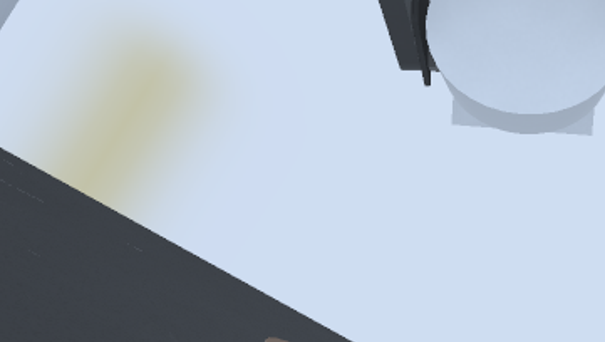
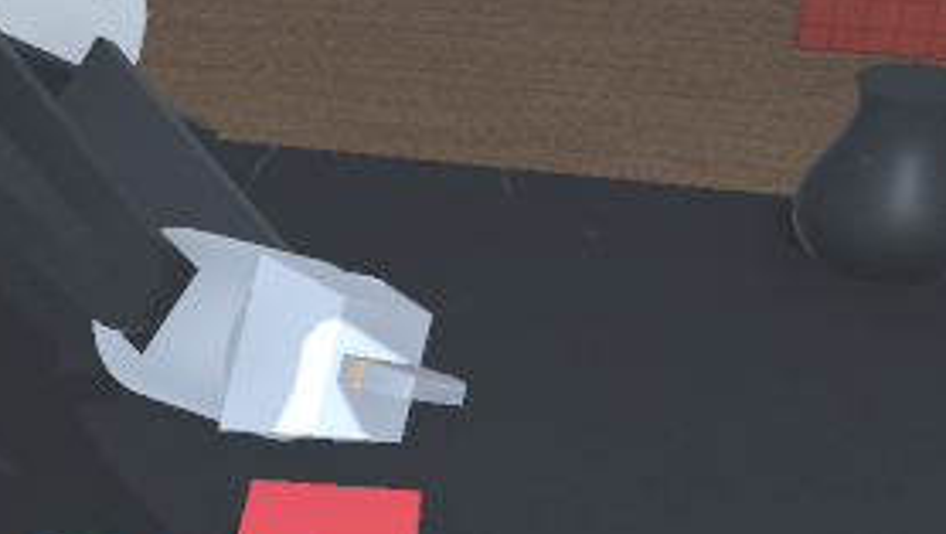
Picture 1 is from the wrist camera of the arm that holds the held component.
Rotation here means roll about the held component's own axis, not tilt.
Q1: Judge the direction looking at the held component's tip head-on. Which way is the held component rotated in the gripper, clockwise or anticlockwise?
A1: anticlockwise
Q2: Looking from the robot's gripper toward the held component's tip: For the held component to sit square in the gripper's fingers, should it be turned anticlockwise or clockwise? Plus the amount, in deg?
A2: anticlockwise, 4 deg
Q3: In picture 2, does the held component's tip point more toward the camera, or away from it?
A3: toward
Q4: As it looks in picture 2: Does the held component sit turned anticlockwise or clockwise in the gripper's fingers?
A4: anticlockwise
